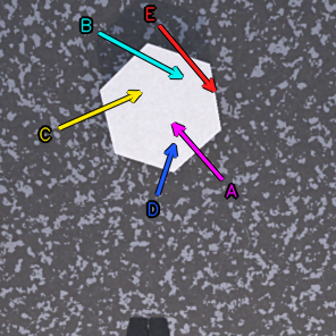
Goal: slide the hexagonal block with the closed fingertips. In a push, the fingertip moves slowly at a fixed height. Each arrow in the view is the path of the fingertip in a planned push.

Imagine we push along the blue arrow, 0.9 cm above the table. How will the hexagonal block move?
It slides, and turns counterclockwise by about 20° (seen from above).
